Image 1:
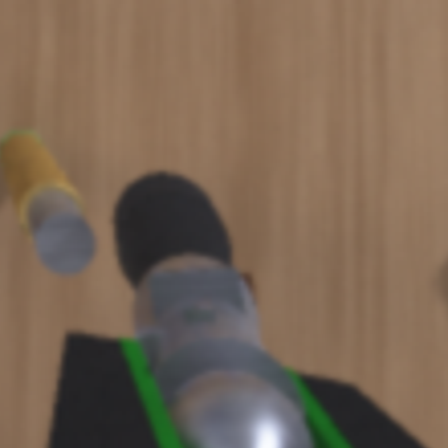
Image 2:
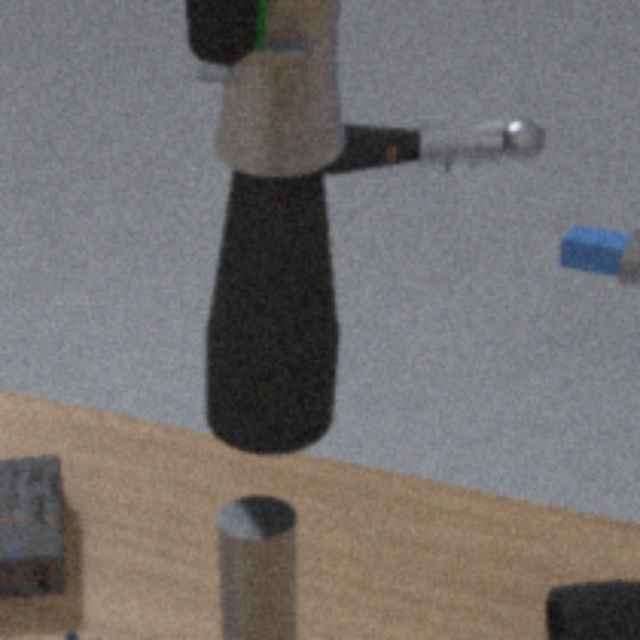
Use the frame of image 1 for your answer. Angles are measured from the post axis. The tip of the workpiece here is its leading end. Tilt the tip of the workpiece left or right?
Left
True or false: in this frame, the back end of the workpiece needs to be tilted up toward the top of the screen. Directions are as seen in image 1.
True
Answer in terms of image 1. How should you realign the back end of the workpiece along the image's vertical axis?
Tilt it up
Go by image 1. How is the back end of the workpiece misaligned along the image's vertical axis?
Tilted down
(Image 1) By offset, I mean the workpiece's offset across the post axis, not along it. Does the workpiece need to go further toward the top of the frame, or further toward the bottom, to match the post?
Further toward the bottom
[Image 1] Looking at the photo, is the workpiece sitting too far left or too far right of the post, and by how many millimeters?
Too far right, 14.7 mm
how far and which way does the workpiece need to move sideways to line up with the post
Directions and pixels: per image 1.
14.7 mm left
